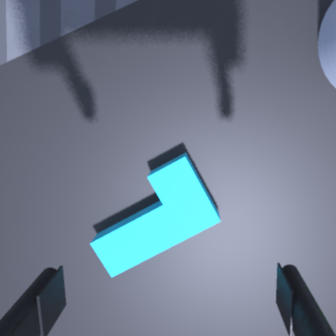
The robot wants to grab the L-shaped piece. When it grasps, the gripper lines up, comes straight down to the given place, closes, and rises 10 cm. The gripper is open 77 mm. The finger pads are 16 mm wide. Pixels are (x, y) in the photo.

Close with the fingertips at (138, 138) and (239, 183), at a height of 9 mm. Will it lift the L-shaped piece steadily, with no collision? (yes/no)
no
